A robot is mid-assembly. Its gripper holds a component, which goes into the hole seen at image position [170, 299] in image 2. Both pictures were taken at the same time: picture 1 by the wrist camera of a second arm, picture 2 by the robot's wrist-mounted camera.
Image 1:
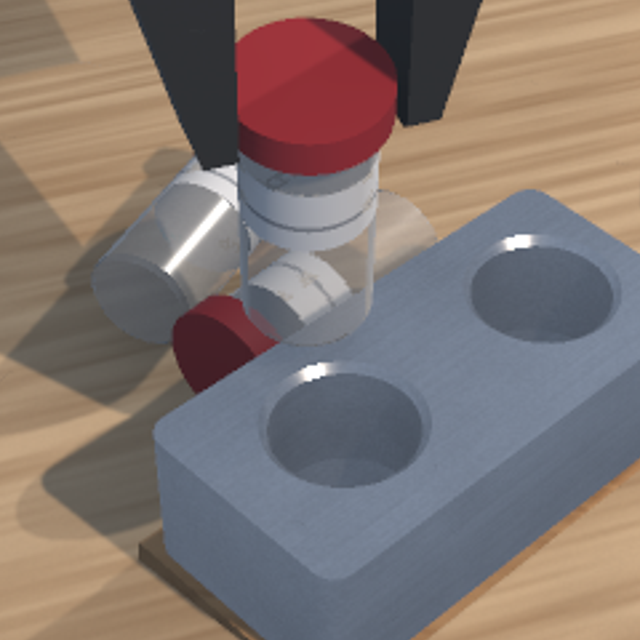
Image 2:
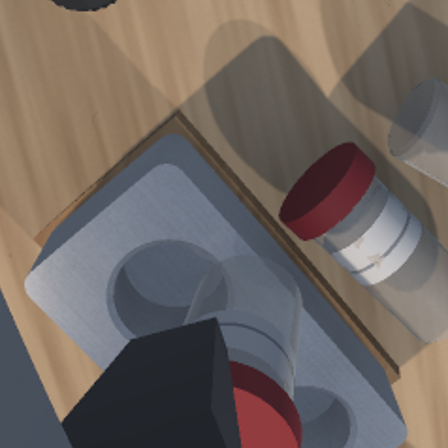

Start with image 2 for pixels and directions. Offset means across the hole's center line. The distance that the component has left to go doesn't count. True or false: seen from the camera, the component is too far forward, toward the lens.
True
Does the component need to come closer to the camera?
No.
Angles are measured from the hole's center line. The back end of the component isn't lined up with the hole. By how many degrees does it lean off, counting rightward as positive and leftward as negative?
-9°
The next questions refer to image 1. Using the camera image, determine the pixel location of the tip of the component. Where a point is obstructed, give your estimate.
(307, 298)
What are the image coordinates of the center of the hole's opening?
(345, 422)
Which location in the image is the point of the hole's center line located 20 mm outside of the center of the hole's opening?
(344, 333)
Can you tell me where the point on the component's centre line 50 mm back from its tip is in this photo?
(308, 81)
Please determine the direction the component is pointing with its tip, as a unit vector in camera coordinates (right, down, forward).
[-0.10, 0.63, 0.77]
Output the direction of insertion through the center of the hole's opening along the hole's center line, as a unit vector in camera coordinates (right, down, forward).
[-0.06, 0.74, 0.67]
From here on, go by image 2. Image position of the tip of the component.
(249, 301)
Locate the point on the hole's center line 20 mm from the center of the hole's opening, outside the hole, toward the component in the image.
(164, 343)
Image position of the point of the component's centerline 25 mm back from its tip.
(233, 366)
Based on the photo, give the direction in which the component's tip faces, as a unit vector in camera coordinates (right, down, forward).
[0.19, -0.36, 0.91]
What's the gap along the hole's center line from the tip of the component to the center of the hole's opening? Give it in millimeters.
12.2 mm
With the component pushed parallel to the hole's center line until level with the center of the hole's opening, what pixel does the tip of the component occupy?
(247, 277)
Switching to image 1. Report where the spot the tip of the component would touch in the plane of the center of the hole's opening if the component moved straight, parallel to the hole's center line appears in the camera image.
(308, 351)
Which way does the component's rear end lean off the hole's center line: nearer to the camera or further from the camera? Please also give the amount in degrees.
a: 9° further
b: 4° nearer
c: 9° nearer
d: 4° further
c
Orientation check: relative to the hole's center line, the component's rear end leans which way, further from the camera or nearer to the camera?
Nearer
